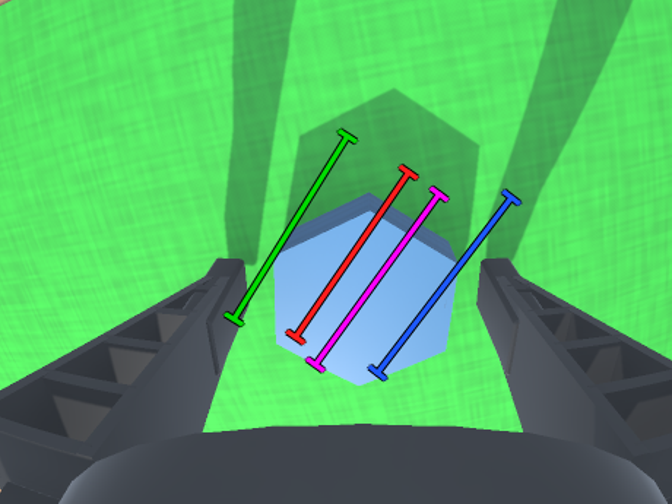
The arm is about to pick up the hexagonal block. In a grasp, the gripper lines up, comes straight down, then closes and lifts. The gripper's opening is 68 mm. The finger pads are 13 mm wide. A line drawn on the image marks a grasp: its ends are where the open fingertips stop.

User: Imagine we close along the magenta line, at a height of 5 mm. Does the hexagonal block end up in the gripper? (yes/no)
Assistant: yes
